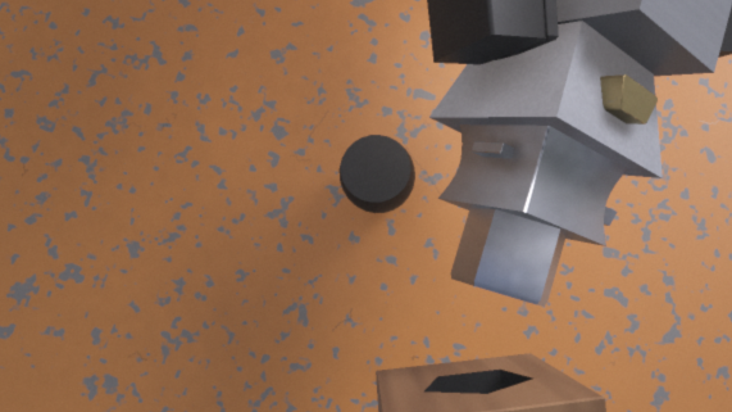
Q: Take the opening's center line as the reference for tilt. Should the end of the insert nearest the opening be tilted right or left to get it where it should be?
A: right
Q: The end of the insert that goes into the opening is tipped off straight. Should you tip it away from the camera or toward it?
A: away
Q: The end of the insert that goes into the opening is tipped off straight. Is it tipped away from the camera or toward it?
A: toward
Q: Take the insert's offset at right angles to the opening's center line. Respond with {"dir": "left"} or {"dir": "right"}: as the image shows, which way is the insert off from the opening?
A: {"dir": "right"}
